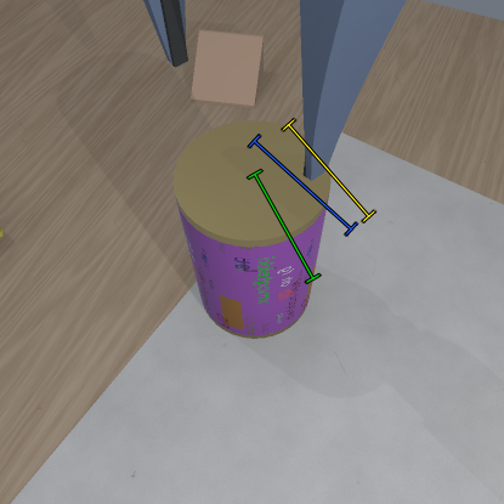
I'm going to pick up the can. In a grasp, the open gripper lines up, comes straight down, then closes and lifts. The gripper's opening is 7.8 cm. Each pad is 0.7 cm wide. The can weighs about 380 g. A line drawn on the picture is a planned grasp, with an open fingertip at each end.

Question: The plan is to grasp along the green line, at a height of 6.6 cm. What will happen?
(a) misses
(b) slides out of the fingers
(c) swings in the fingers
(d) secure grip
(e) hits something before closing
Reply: d
